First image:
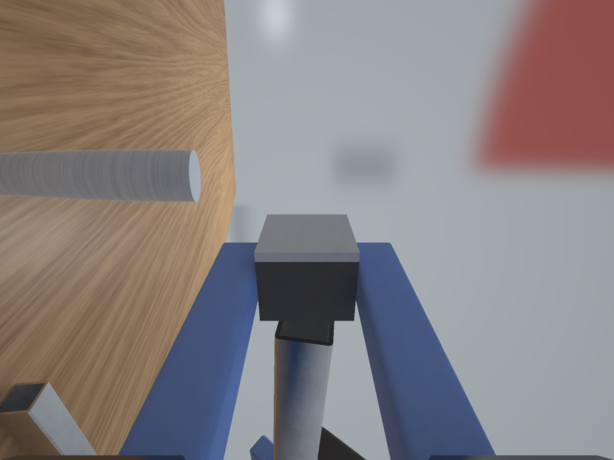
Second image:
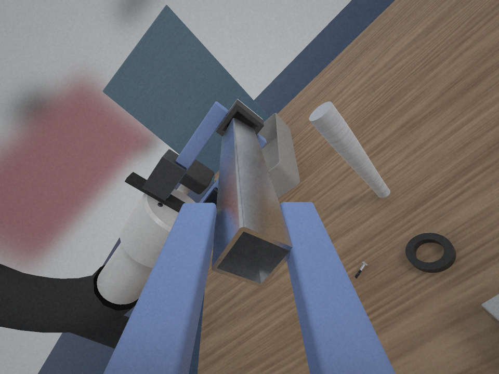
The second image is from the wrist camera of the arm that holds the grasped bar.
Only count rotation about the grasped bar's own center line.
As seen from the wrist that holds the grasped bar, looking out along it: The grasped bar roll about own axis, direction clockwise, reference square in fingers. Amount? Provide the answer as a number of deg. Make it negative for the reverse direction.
+31

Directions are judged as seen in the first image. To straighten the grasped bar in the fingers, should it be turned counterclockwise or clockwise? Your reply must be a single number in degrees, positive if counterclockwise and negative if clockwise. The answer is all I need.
-31

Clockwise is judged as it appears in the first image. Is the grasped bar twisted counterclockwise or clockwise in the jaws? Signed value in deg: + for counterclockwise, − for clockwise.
+31
